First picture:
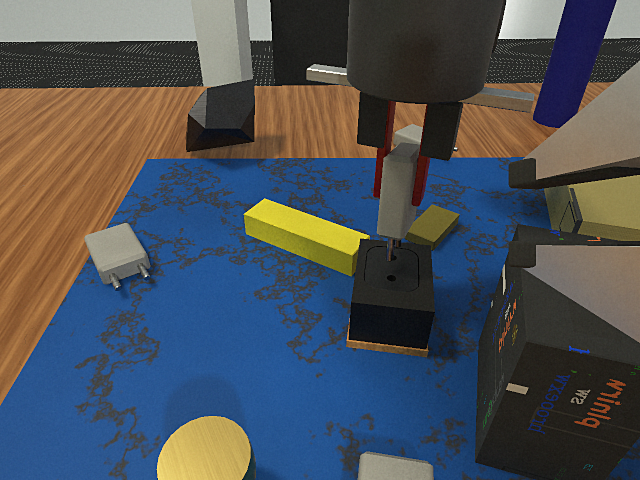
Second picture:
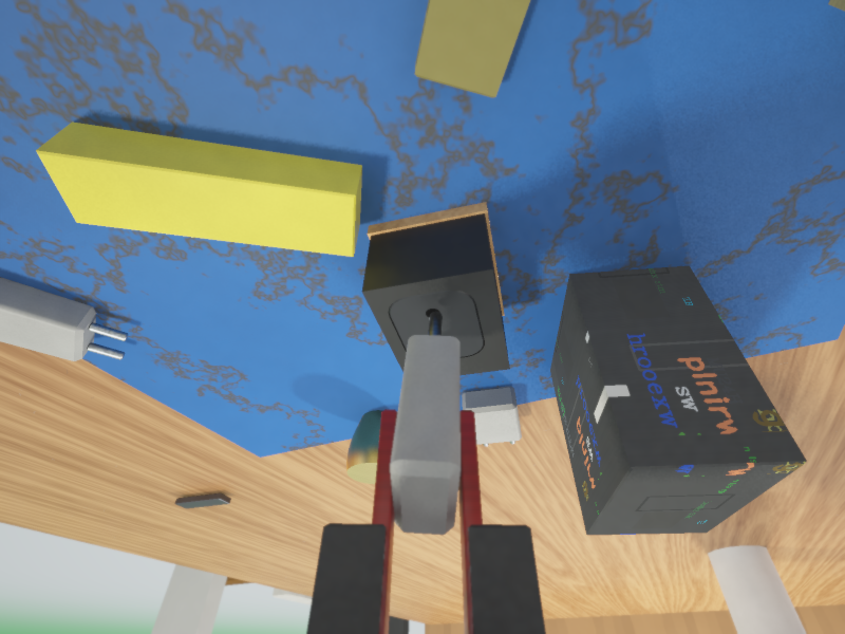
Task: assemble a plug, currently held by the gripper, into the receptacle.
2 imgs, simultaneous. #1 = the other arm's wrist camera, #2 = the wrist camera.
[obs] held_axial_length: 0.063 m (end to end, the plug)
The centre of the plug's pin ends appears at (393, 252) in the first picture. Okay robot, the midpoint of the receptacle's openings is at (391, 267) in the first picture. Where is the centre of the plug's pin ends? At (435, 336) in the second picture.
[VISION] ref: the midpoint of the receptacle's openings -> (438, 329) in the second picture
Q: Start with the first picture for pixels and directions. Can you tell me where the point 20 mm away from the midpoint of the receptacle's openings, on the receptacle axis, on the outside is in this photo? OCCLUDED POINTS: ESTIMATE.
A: (395, 241)
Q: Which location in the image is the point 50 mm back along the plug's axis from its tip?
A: (402, 173)
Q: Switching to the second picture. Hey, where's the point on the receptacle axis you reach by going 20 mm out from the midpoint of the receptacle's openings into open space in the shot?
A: (439, 373)
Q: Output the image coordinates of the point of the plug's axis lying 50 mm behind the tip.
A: (427, 459)
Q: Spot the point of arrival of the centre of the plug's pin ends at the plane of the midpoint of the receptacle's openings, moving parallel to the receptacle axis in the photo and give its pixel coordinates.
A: (435, 320)
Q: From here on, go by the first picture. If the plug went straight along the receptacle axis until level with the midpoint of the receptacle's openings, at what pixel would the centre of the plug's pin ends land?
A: (392, 262)
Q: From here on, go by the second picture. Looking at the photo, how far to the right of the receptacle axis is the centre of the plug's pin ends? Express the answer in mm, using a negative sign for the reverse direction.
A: -1
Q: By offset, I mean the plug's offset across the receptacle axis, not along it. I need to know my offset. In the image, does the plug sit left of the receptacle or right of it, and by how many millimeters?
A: Left of it, 1 mm
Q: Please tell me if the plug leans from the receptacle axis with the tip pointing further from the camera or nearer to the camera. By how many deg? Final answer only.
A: further, 10 degrees
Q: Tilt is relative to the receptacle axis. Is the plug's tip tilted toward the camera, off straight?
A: No.
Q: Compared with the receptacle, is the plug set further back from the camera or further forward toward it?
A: Further forward
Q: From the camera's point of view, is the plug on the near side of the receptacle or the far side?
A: The near side.
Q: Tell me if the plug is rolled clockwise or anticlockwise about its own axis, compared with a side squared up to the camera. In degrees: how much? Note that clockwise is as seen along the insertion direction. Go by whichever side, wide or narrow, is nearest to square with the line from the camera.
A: anticlockwise, 2 degrees
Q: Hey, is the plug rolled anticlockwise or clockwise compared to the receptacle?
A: clockwise
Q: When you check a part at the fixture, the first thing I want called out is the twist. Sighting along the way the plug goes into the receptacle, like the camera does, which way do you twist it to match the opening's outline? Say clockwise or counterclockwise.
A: counterclockwise
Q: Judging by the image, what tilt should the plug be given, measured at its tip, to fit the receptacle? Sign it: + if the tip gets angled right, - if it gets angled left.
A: -3°
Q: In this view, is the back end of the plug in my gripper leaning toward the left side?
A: Yes
